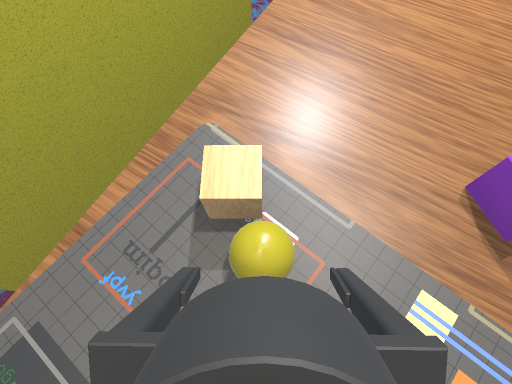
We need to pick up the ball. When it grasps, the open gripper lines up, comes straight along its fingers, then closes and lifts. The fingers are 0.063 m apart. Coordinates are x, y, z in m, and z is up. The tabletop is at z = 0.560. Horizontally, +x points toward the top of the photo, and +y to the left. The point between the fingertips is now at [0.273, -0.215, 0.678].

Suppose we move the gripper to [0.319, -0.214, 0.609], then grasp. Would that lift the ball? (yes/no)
no

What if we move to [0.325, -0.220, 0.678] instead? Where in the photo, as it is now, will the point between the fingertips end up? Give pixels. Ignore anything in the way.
[272, 178]

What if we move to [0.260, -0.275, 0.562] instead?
[338, 312]
